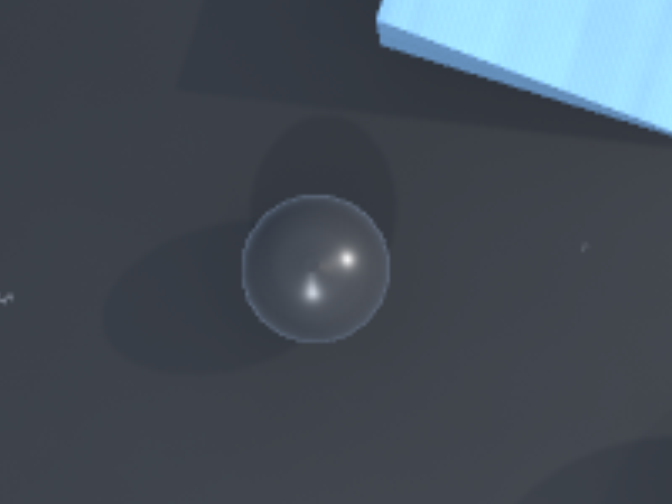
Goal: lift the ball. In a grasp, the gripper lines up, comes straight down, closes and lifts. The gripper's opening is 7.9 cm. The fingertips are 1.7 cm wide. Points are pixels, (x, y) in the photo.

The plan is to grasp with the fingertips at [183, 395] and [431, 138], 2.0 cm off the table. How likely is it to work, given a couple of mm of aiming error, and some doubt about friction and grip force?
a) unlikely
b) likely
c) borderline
b
